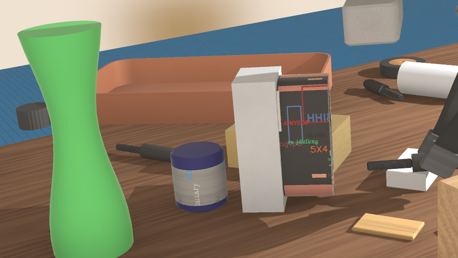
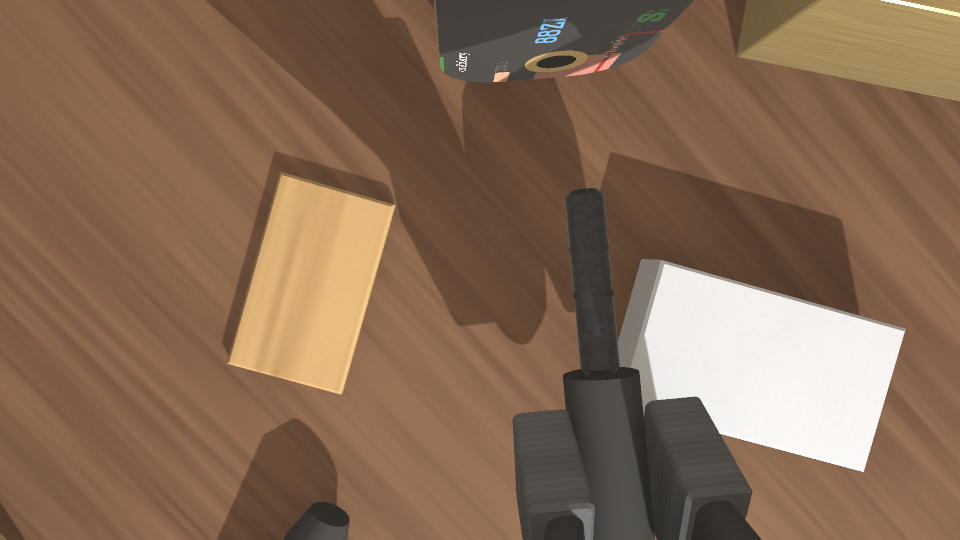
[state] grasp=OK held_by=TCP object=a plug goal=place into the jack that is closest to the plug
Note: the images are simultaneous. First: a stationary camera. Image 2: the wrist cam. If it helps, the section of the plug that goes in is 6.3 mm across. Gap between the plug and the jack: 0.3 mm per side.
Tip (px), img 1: (367, 166)
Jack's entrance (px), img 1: (333, 176)
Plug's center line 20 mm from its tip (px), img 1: (397, 164)
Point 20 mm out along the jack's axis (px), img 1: (362, 176)
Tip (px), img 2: (583, 190)
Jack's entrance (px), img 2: (556, 61)
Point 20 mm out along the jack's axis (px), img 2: (566, 176)
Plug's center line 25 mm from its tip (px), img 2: (597, 342)
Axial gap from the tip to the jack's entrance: 23.2 mm
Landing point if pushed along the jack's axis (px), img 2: (571, 47)
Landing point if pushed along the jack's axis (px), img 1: (332, 166)

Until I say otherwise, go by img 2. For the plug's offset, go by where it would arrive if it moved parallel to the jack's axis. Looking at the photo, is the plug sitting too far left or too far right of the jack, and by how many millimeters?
Too far right, 2.7 mm

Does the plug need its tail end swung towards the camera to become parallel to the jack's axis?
No

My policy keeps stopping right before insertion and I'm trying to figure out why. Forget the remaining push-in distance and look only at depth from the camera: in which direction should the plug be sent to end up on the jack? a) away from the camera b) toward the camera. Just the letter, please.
a
